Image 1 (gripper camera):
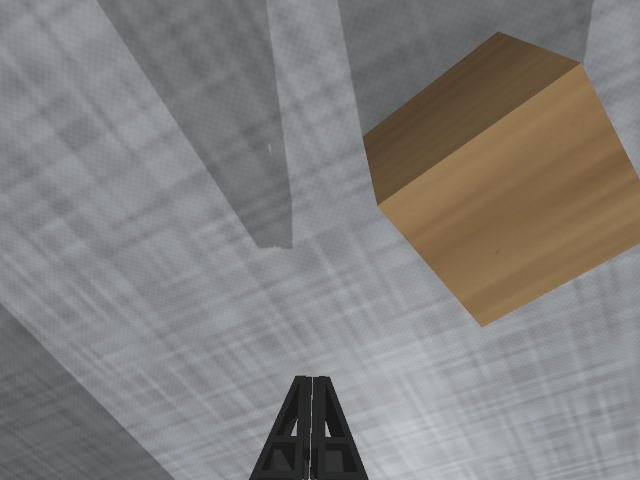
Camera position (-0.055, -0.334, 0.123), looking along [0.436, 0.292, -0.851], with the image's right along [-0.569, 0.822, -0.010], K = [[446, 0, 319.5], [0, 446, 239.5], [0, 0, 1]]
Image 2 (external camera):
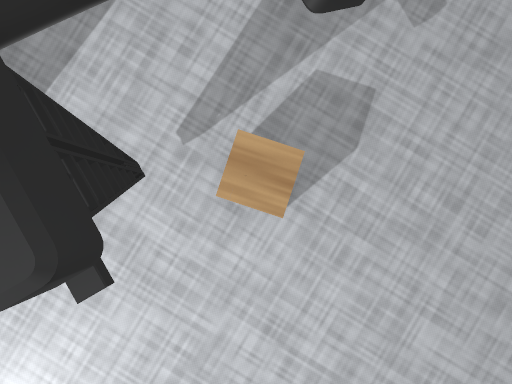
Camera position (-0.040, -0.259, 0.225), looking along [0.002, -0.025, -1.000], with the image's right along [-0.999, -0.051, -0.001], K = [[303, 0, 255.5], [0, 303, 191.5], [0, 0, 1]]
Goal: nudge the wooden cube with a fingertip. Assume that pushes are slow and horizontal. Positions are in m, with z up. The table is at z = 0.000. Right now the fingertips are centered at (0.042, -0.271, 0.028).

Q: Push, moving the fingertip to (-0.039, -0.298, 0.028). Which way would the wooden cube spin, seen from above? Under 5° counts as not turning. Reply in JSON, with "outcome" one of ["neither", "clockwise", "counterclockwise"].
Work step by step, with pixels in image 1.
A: The push goes from (312, 392) to (415, 142).
In image 1, it goes mostly up.
The center of mass is at (490, 176). Projected to the push's height, it's at (499, 188).
The push's line passes left of the center of mass.
Pushing up, left of the center of mass, turns it clockwise.
Answer: {"outcome": "clockwise"}

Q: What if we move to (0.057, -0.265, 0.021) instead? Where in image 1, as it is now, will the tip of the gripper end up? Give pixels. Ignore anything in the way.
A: (300, 407)

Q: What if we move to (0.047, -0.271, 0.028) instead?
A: (302, 401)

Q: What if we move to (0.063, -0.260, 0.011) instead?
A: (304, 397)
